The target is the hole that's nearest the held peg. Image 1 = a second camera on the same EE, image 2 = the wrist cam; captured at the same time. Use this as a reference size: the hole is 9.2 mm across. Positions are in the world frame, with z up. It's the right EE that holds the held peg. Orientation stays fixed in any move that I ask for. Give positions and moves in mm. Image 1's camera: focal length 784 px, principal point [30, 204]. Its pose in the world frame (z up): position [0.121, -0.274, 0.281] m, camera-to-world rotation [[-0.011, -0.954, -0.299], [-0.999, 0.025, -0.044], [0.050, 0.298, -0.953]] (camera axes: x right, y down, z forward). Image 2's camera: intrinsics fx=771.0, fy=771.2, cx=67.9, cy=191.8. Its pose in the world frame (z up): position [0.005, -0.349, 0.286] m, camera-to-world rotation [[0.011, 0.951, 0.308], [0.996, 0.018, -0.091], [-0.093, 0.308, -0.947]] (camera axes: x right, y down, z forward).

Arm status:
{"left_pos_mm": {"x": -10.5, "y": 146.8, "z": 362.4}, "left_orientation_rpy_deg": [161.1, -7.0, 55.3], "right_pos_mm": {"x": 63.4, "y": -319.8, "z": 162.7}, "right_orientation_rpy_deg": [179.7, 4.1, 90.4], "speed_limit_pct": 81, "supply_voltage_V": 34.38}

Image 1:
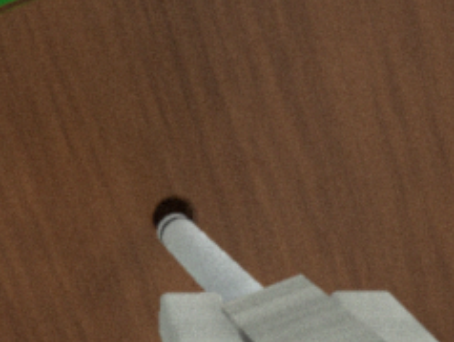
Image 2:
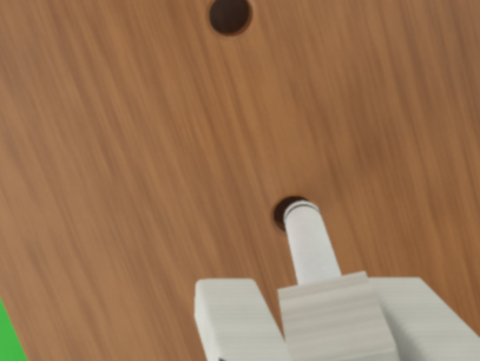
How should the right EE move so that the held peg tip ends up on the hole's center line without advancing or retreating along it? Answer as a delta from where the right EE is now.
{"x": 1.3, "y": -0.7, "z": 0.0}
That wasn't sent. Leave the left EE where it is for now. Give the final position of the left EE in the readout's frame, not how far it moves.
{"x": -10.5, "y": 146.8, "z": 362.4}
